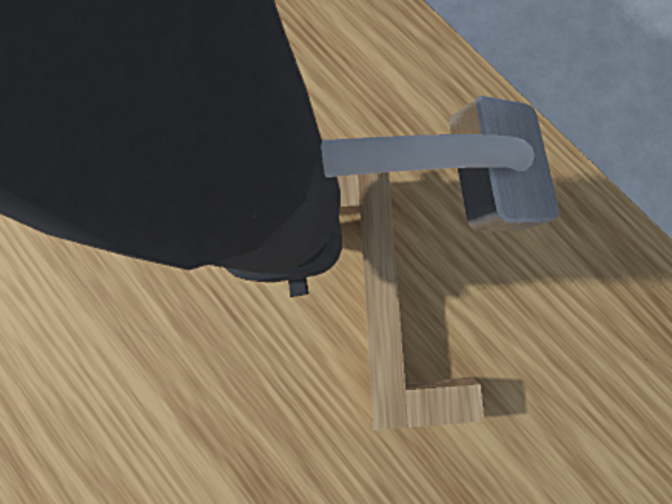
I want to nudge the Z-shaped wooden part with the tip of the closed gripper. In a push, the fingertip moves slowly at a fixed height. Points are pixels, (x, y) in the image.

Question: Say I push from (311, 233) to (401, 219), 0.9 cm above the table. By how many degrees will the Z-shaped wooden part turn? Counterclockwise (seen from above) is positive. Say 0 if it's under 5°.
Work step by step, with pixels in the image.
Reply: In the image, it goes mostly right.
The center of mass is at (382, 294).
The push's line passes above the center of mass.
Pushing right, above the center of mass, turns it clockwise.
Answer: -19
